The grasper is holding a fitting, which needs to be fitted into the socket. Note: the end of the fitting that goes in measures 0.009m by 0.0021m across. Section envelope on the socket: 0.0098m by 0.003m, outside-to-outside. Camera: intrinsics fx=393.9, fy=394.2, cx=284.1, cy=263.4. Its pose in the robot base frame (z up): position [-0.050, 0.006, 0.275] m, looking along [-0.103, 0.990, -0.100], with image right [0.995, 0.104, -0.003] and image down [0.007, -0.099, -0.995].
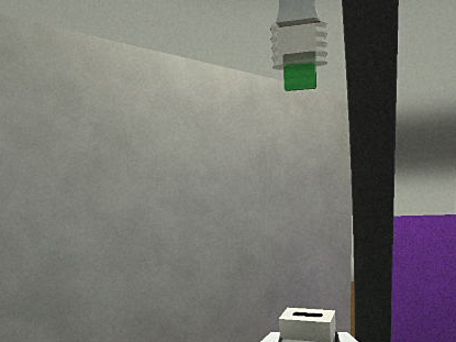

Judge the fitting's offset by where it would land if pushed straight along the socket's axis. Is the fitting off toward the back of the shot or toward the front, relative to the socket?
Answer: Toward the front

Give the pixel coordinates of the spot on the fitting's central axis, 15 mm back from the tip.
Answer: (298,29)

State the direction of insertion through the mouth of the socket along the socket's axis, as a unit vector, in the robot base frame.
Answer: [0.03, 0.16, -0.99]

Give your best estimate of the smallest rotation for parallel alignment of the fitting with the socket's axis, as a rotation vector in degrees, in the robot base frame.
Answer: [0, 0, 0]

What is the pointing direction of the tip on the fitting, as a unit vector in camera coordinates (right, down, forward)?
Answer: [0.05, 0.97, 0.26]

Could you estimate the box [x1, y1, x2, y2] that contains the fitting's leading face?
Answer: [284, 87, 315, 91]

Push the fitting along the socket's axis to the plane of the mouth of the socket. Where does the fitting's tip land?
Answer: (308,319)

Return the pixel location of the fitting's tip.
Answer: (300,89)

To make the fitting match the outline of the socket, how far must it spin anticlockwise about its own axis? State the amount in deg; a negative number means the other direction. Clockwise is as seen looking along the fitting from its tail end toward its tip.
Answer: -3

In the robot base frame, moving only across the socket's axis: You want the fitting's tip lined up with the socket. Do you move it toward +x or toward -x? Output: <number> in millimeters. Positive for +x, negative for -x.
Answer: 0

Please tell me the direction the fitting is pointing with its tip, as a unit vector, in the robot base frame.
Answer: [0.03, 0.16, -0.99]

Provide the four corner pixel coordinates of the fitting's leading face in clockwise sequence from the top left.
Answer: (284,90), (314,87), (315,88), (286,91)

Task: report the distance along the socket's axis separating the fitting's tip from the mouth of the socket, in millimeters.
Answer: 70

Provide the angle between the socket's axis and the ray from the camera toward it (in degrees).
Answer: 68
